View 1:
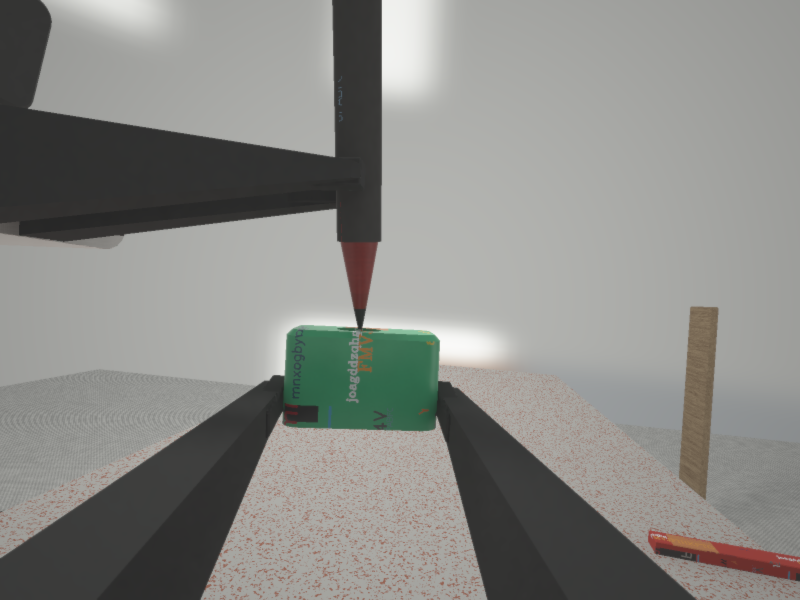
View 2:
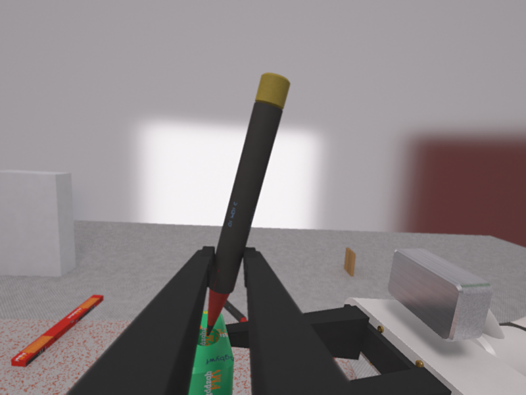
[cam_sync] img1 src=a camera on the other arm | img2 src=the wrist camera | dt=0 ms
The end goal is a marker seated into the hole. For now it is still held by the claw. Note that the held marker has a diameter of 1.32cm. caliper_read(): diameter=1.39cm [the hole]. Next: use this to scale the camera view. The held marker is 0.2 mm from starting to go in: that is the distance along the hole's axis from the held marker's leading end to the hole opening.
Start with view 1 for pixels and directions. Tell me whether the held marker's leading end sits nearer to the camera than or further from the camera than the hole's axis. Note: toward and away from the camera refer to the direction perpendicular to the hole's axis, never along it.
nearer

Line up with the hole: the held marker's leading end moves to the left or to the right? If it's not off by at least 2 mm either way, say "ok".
ok

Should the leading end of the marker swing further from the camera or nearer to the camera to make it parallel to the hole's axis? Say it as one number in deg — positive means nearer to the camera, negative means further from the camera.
12
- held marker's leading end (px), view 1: (360, 329)
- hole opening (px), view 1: (359, 329)
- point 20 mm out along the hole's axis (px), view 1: (362, 265)
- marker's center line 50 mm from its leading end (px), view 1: (358, 160)
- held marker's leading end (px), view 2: (207, 335)
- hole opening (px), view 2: (206, 336)
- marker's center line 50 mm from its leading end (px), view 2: (232, 243)
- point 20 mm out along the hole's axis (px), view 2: (207, 299)
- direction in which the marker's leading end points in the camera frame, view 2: [-0.26, 0.95, 0.15]
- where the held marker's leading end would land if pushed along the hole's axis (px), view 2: (207, 335)
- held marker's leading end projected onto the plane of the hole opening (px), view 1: (360, 329)

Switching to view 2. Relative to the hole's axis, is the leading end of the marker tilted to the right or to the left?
left

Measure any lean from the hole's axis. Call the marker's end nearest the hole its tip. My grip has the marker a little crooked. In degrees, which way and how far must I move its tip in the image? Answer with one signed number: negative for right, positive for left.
-12°
